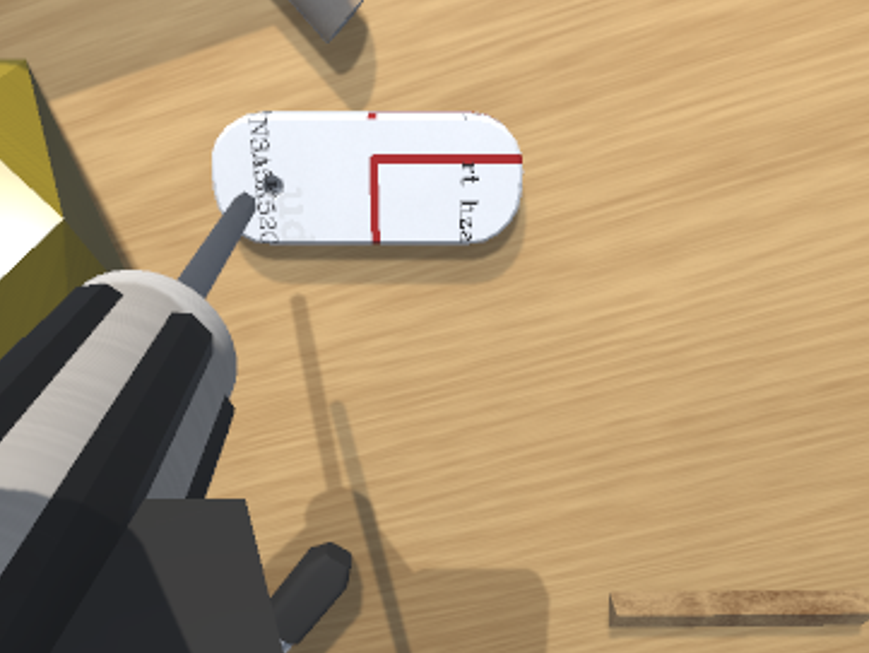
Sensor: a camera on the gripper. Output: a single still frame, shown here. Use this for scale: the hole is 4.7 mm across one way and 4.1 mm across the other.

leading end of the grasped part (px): (245, 203)
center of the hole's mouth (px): (273, 186)

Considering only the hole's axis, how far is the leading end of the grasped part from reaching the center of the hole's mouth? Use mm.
Hard to tell when looking along the axis: roughly 20 to 38 mm. A look from the side would settle it.
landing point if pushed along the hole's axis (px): (272, 175)
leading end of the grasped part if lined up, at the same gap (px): (247, 216)
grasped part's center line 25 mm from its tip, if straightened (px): (213, 237)

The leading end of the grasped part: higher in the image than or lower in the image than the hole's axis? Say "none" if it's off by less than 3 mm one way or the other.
none

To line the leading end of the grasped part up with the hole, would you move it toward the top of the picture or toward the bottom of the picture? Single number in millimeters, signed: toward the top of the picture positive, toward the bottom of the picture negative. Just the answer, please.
-2.2

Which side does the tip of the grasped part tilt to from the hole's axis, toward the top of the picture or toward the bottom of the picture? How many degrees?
2° up

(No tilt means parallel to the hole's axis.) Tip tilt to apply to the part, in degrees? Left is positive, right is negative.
-2°

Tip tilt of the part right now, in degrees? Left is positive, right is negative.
+2°

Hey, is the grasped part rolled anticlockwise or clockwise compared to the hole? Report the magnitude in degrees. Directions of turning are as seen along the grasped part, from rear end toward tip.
Can't tell exactly from this view: somewhere between 11° clockwise and 18° anticlockwise. I'd look again from closer, or from another side.
